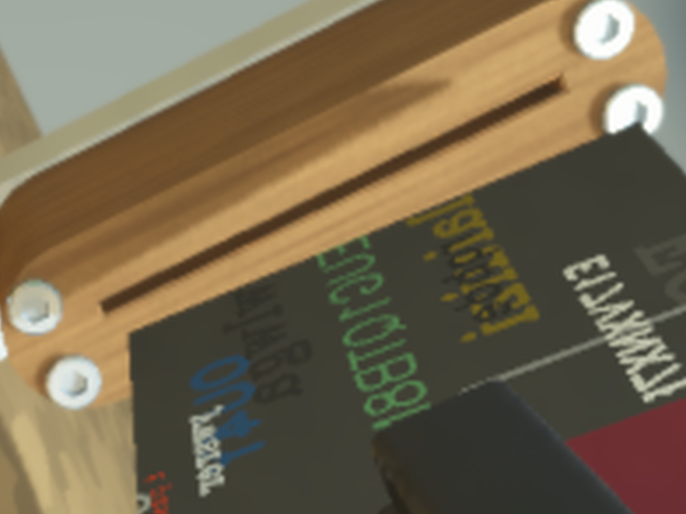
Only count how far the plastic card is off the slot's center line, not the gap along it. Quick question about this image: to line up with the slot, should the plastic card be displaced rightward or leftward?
It should be displaced leftward.

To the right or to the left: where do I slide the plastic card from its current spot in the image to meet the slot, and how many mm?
To the left, 2 mm

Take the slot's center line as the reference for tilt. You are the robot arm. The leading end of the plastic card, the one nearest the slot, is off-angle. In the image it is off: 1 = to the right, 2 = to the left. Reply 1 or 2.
1

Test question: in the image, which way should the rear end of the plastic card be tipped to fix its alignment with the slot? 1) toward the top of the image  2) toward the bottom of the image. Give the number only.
1

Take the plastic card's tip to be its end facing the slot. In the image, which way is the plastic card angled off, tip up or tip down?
Tip up

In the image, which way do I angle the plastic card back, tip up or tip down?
Tip down
